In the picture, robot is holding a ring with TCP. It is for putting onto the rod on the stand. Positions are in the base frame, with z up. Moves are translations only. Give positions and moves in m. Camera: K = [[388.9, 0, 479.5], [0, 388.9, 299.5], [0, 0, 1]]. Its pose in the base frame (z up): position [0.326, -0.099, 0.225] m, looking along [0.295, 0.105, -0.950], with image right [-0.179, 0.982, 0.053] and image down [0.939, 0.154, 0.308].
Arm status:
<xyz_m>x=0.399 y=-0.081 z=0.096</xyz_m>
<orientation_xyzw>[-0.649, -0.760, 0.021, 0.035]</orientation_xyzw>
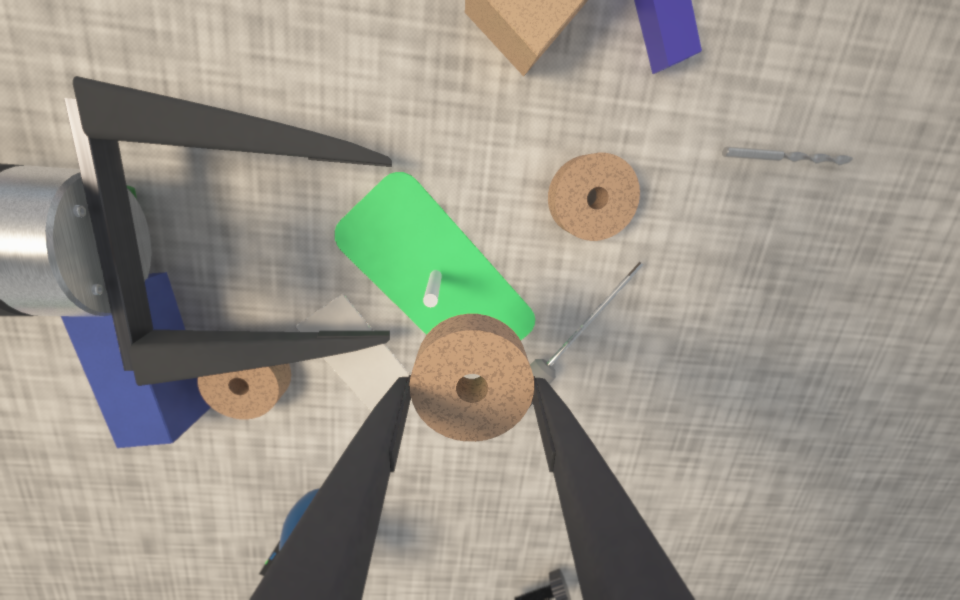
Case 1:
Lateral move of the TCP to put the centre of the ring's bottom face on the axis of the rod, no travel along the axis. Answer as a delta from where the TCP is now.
x=-0.014 y=-0.021 z=0.000
